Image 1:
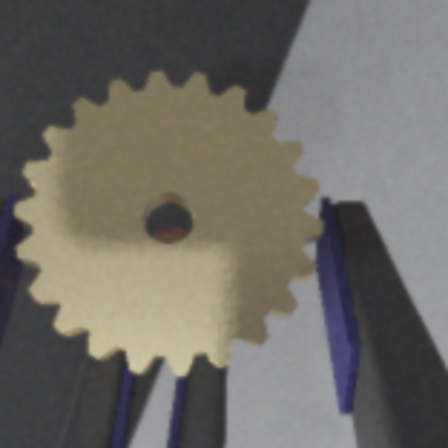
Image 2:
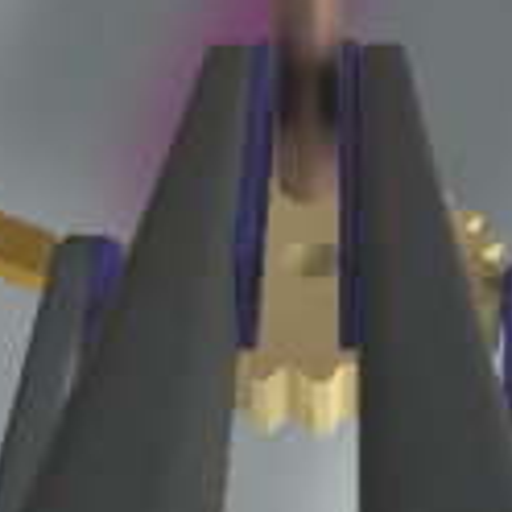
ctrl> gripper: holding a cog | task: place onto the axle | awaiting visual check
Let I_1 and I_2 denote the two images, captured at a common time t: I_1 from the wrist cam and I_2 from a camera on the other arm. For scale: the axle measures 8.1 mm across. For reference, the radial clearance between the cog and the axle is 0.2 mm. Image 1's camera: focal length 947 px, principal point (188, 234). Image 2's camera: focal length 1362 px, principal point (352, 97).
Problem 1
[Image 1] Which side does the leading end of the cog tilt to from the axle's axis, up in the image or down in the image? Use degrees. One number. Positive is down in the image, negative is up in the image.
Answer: 0
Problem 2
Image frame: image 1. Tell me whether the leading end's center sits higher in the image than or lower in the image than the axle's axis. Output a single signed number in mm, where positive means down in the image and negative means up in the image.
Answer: -2
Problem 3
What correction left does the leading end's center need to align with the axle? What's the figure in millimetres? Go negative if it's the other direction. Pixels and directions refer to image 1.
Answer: 0
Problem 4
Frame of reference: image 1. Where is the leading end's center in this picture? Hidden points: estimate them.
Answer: (170, 227)
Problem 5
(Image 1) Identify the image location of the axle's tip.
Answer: (171, 247)
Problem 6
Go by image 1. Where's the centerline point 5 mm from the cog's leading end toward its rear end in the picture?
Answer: (169, 221)
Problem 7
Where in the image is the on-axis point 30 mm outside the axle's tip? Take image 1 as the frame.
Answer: (166, 214)
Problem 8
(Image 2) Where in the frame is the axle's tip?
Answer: (309, 192)
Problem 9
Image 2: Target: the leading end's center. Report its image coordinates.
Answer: (313, 259)
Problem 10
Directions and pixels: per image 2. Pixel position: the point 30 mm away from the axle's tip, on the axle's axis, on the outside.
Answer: (313, 386)
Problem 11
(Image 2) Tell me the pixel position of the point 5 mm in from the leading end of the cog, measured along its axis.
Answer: (313, 292)
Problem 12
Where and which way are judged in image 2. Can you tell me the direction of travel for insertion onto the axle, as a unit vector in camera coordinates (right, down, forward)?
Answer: [0.00, -0.89, -0.45]
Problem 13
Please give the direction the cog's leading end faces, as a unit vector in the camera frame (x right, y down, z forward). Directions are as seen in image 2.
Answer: [0.00, -0.89, -0.45]
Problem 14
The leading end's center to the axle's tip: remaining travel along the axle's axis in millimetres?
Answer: 11 mm
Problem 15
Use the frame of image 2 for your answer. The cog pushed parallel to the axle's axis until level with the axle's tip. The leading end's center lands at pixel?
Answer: (311, 185)
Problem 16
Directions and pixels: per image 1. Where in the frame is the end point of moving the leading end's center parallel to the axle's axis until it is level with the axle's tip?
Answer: (172, 238)
